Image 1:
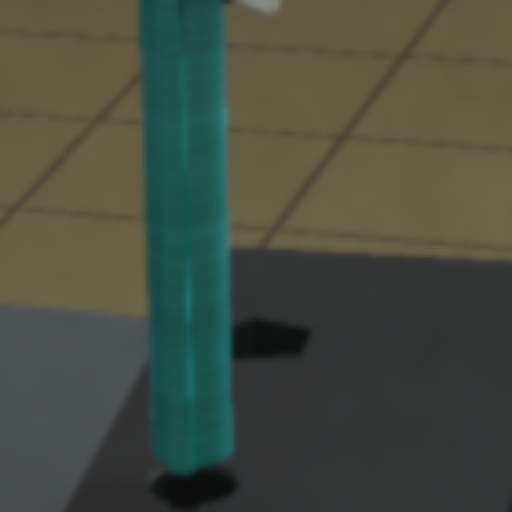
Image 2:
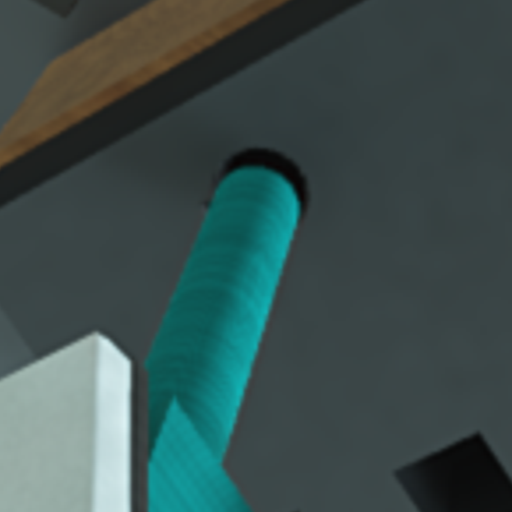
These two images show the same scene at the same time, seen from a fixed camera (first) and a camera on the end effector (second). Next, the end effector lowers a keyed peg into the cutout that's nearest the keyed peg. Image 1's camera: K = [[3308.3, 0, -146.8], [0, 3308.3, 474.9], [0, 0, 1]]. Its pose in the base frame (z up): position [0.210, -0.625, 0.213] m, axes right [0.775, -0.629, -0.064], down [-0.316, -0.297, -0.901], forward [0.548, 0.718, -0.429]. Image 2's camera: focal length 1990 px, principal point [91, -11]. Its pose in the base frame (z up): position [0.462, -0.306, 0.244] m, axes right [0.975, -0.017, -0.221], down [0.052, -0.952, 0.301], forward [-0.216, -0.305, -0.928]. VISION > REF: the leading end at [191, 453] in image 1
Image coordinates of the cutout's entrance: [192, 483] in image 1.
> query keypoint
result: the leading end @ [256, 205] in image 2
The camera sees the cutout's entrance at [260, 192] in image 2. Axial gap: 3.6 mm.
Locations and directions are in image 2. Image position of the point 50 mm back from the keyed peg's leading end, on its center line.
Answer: [164, 459]
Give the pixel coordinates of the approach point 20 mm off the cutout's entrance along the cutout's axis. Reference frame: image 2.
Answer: [229, 276]
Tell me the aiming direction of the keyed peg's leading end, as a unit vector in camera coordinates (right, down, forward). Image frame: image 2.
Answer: [0.22, -0.30, 0.93]
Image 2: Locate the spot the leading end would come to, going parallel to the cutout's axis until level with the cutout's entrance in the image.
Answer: [261, 191]
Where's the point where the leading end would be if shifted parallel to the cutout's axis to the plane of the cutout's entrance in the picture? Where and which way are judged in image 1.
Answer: [192, 482]
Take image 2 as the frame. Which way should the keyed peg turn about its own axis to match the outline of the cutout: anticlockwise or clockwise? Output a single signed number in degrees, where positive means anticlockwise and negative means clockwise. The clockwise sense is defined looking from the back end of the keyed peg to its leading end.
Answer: 0
